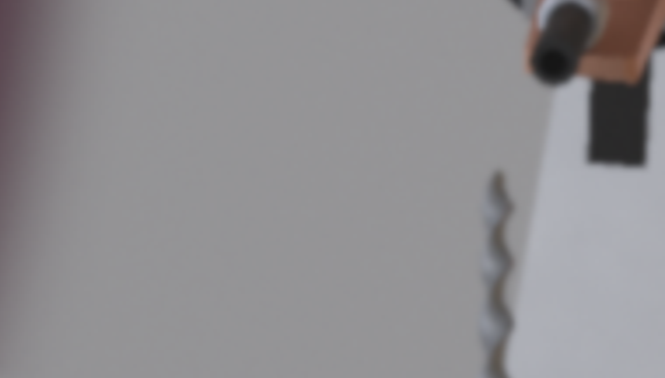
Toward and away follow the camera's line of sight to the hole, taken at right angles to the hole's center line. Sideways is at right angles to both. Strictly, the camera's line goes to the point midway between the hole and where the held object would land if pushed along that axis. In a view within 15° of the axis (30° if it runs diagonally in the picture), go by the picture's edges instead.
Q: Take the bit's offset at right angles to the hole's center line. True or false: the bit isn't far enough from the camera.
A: False

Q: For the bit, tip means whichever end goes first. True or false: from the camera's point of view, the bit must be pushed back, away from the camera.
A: False

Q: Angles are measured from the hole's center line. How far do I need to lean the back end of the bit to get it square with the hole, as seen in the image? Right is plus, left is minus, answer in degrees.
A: -14°

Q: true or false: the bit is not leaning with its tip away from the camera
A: true
